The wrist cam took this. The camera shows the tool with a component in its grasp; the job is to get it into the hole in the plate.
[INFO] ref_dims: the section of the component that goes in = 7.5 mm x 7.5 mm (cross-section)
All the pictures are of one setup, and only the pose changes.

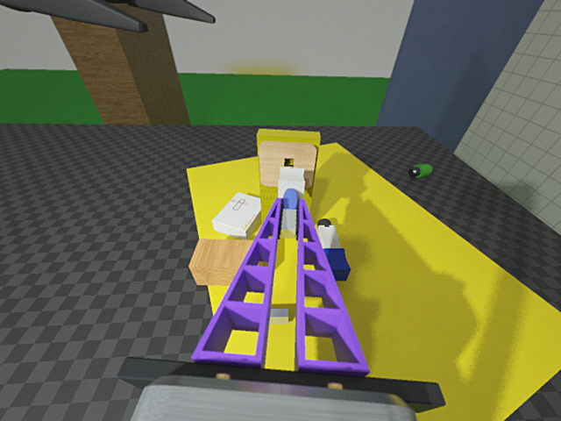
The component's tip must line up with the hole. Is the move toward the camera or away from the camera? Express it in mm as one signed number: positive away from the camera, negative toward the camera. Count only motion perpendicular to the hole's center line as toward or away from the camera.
-2.5
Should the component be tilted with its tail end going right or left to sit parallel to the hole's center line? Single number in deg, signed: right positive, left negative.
0
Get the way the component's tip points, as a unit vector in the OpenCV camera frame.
[0.06, -0.66, 0.75]

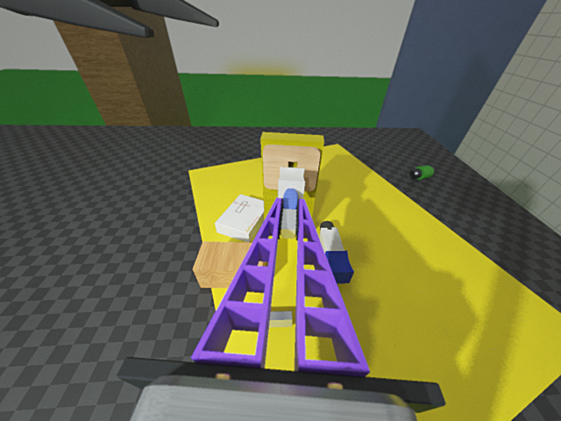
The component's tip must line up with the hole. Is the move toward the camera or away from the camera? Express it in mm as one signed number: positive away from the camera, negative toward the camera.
0.0
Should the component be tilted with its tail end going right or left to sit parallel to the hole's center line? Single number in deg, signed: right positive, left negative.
0
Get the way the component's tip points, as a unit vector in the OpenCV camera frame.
[0.06, -0.66, 0.75]

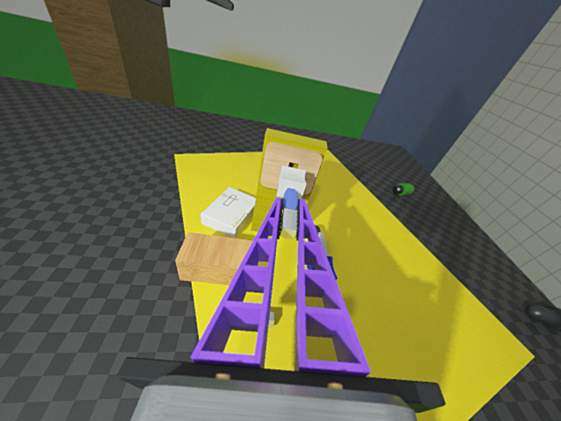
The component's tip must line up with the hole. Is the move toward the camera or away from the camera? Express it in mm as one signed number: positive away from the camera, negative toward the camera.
0.1
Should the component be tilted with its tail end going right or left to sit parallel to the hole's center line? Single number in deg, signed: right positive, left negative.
0
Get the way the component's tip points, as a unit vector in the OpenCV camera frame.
[0.06, -0.66, 0.75]

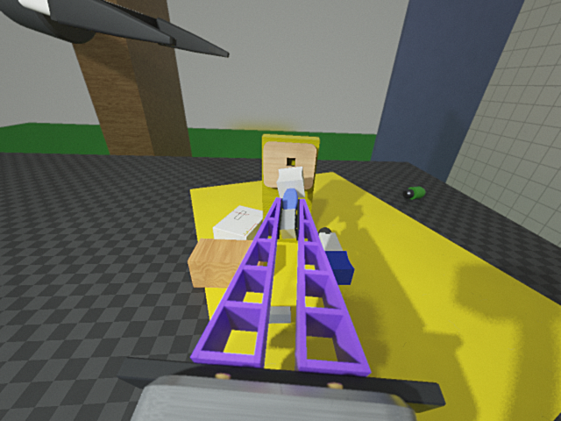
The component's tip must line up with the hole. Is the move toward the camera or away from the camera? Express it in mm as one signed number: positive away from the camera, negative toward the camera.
-0.5
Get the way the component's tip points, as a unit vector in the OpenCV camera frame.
[0.06, -0.66, 0.75]

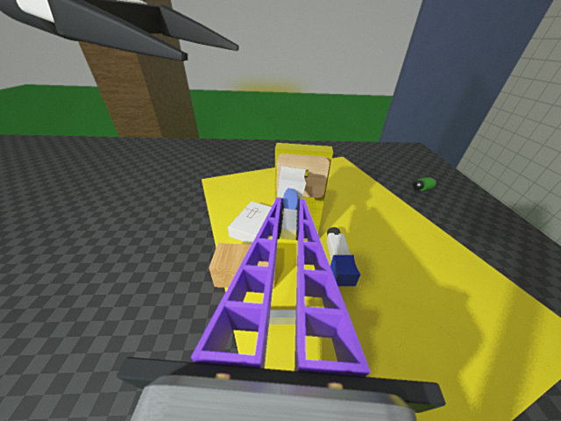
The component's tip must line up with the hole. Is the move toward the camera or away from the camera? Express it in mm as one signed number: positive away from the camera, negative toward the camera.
13.7
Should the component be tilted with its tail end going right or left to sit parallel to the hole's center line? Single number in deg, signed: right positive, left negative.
-1
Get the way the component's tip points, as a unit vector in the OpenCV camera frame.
[0.06, -0.66, 0.75]

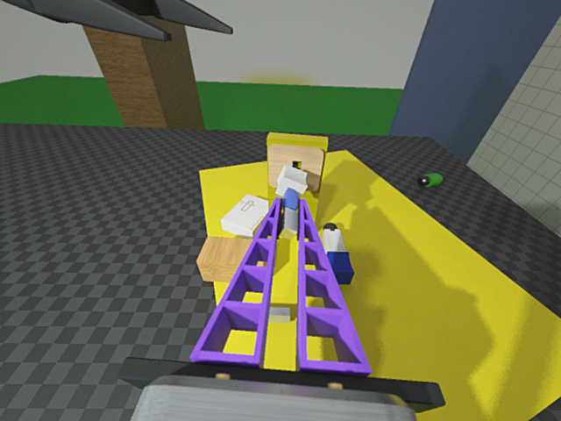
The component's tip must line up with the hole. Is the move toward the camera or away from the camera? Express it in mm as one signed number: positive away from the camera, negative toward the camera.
2.1
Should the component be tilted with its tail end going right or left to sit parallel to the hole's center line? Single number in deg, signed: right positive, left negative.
-3
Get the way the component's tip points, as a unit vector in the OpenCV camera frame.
[0.06, -0.66, 0.75]

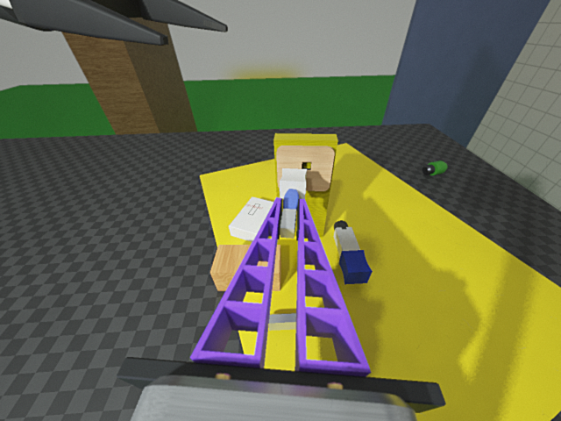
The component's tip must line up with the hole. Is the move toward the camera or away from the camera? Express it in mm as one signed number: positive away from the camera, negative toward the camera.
-1.3
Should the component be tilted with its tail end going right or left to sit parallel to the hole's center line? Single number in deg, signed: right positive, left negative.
2
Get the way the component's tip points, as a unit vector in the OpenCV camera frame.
[0.10, -0.64, 0.76]

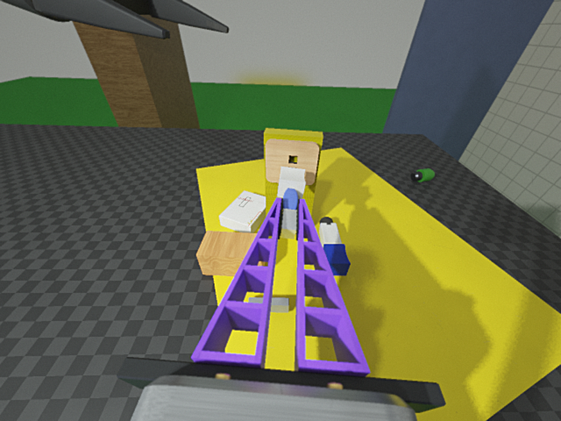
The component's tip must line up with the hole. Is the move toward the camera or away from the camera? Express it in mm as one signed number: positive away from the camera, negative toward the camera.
1.2
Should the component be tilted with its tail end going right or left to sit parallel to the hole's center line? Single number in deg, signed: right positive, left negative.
-2
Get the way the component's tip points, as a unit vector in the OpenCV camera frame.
[0.06, -0.66, 0.75]
